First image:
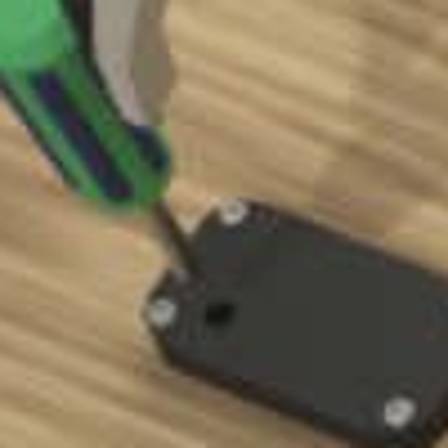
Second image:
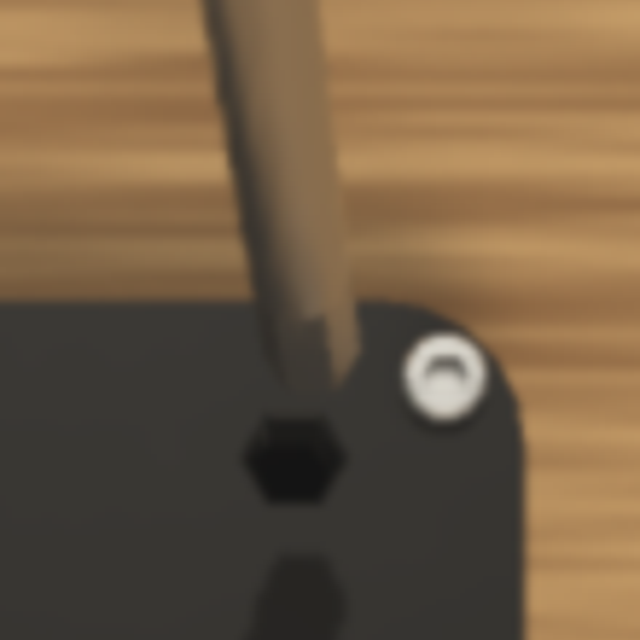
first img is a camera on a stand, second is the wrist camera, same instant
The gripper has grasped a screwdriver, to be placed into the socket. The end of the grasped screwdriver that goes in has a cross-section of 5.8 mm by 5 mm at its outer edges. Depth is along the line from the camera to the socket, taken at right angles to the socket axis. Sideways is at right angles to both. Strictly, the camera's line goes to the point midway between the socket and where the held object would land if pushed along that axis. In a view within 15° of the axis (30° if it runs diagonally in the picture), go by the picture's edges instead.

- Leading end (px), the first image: (192, 270)
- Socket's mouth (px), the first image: (219, 314)
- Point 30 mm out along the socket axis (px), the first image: (179, 226)
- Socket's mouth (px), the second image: (294, 457)
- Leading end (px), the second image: (311, 356)
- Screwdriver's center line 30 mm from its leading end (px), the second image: (270, 76)
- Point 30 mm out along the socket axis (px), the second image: (326, 314)
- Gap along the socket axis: 17 mm
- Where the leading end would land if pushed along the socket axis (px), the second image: (294, 435)
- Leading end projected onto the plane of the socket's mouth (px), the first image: (215, 319)
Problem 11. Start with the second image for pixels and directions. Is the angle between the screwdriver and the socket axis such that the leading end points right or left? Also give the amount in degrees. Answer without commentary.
Right, 10°
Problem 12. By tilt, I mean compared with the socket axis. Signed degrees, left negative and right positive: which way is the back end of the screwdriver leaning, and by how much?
-10°
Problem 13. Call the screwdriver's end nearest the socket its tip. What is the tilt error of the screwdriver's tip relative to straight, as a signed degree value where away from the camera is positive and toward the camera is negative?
-8°
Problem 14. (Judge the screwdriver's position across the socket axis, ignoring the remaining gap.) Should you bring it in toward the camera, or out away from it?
In toward the camera
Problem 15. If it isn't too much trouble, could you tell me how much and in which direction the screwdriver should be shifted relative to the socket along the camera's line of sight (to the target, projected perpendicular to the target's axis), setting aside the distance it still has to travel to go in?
1 mm toward the camera
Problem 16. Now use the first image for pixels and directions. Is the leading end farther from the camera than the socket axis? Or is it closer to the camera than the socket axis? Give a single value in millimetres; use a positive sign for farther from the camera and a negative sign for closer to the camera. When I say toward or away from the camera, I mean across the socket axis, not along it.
-1
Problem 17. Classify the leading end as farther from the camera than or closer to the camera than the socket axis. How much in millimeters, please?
Closer, 1 mm
